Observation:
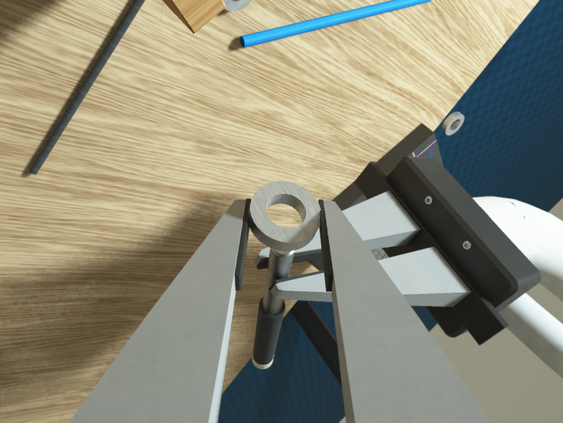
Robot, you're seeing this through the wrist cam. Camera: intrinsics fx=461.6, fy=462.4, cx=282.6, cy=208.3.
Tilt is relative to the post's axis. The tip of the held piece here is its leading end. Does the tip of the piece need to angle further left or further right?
Further right

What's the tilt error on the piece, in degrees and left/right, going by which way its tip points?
6.4° left

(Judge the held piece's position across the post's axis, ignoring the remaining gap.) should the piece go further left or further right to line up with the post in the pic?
further right

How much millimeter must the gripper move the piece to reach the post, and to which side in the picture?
2 mm to the right

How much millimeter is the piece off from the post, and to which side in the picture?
2 mm to the left

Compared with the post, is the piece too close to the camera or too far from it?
Too close

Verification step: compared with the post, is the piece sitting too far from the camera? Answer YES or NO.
NO

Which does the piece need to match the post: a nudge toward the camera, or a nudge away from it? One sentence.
It needs a nudge away from the camera.
